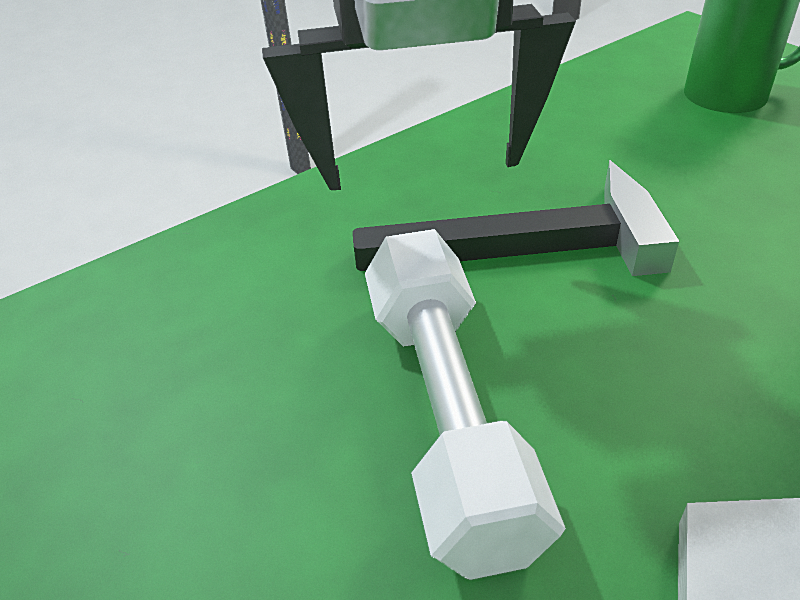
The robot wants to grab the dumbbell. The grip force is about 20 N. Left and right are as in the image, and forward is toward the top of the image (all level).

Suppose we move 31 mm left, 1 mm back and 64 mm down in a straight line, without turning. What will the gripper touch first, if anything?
The hammer
